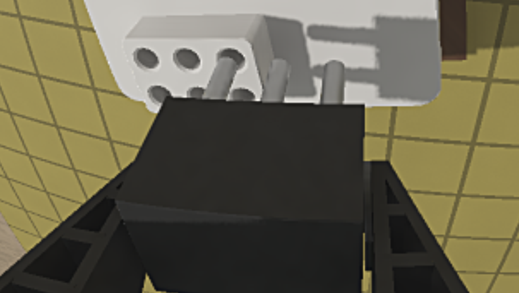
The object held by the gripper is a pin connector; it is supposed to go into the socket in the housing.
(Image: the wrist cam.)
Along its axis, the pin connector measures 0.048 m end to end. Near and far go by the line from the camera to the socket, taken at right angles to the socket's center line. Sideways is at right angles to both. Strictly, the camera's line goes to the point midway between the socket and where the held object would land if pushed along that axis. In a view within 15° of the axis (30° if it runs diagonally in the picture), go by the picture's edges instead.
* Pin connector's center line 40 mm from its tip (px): [251, 228]
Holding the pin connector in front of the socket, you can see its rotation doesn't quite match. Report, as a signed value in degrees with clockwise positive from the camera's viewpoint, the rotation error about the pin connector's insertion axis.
+7 degrees
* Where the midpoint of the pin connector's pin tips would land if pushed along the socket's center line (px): [288, 73]
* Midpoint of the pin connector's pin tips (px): [282, 89]
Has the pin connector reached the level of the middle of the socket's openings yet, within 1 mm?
No
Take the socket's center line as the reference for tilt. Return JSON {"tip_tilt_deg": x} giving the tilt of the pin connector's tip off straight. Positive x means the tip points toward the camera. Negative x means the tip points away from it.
{"tip_tilt_deg": -6}
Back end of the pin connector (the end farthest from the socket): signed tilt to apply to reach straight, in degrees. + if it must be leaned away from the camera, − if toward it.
6°
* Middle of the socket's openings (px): [194, 80]
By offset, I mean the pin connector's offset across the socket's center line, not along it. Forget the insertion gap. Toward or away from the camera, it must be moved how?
Away from the camera
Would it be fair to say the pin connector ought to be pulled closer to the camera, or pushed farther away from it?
pushed
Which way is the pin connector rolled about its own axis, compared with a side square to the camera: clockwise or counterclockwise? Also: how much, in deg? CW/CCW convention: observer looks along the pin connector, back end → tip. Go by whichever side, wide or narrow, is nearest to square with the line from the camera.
Counterclockwise, 14°
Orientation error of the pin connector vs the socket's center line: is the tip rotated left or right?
Left
